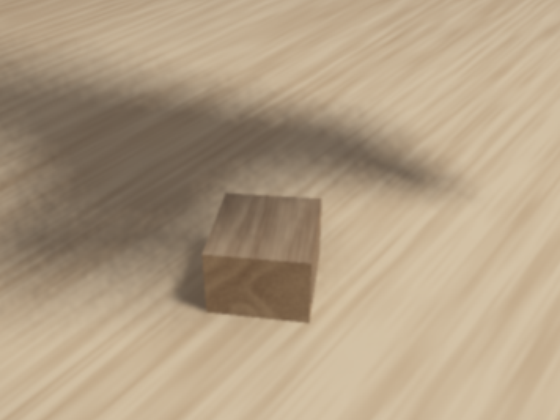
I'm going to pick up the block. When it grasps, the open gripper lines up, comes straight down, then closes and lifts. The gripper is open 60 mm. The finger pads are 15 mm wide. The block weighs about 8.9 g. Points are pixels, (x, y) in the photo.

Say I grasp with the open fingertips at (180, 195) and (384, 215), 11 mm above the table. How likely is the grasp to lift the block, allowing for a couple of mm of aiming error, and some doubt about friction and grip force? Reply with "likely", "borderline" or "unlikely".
borderline
